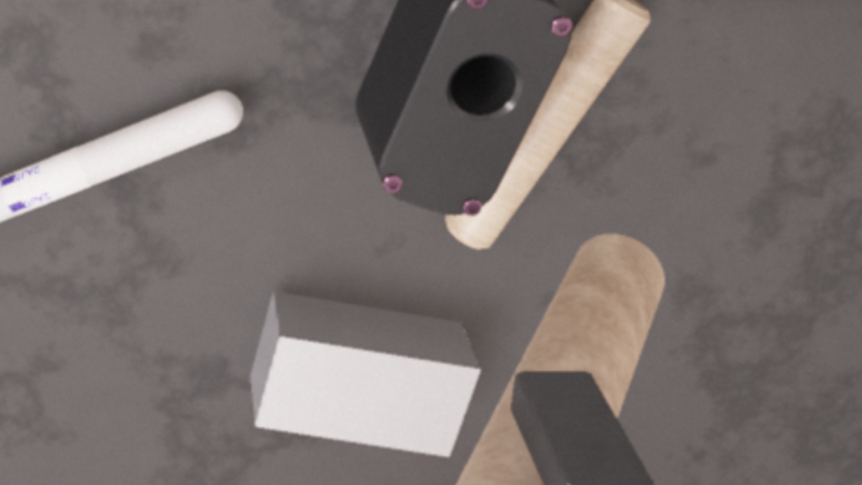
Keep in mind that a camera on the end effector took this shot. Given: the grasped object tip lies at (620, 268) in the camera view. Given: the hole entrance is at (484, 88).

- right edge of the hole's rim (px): (517, 88)
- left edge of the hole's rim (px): (451, 88)
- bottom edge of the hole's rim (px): (481, 117)
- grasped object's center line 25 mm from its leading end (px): (593, 330)
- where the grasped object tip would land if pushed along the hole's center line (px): (497, 87)
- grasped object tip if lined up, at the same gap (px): (602, 268)
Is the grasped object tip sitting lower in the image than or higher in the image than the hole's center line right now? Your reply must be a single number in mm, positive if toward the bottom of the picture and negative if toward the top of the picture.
-0.1
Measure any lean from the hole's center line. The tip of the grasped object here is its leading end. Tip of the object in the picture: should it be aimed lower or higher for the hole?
higher
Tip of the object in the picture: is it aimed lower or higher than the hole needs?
lower
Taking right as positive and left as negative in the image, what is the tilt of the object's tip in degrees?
32°
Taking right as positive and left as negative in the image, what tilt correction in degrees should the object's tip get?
-32°
